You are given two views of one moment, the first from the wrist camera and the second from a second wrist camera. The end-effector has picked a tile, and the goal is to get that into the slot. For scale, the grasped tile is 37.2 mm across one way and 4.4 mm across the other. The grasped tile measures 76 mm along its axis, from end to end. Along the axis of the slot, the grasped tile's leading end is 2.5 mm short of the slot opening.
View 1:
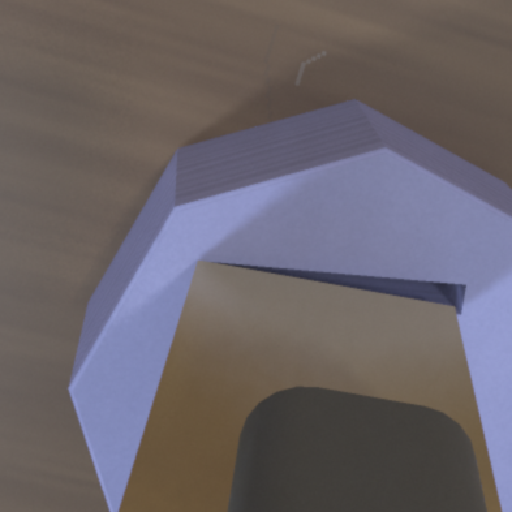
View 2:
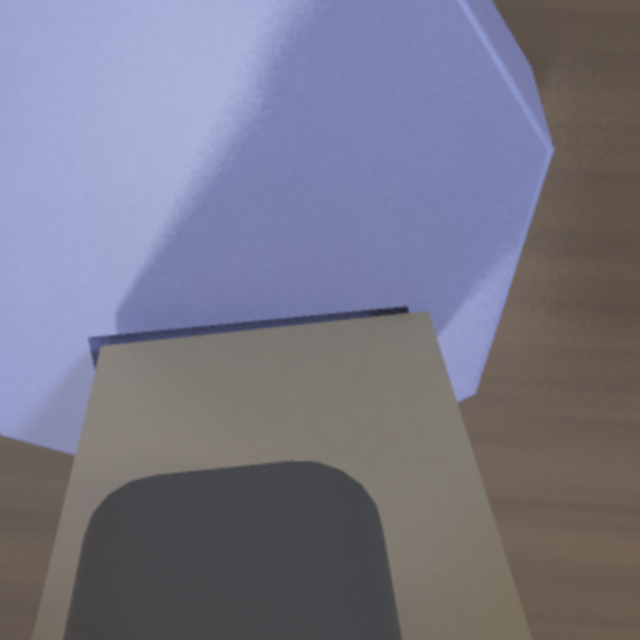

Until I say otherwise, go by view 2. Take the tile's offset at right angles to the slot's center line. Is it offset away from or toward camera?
Toward

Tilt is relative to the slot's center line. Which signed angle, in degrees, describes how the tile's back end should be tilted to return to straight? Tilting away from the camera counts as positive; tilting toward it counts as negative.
+5°

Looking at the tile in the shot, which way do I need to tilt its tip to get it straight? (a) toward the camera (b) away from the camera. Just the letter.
a

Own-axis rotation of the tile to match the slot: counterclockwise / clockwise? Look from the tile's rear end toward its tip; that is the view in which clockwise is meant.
Counterclockwise

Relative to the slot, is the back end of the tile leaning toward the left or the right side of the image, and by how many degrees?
Toward the right side, 6 degrees

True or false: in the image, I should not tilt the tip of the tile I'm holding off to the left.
True

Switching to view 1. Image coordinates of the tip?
[324, 296]

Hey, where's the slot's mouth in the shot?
[339, 289]

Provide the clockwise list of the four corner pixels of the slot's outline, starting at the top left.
[211, 261], [466, 284], [461, 315], [207, 293]

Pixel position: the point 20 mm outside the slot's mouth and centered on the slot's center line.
[359, 350]

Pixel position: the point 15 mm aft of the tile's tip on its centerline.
[322, 346]

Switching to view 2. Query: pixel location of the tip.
[266, 345]

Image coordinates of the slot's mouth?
[248, 340]

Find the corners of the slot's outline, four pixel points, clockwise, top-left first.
[87, 337], [407, 305], [413, 343], [95, 373]

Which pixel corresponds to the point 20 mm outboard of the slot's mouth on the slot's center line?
[226, 434]

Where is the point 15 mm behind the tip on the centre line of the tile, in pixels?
[268, 408]

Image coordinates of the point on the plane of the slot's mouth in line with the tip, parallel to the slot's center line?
[268, 335]

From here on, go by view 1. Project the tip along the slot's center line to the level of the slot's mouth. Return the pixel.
[322, 290]

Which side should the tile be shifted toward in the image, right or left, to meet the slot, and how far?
Right, 2 mm

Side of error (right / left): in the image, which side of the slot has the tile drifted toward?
Left
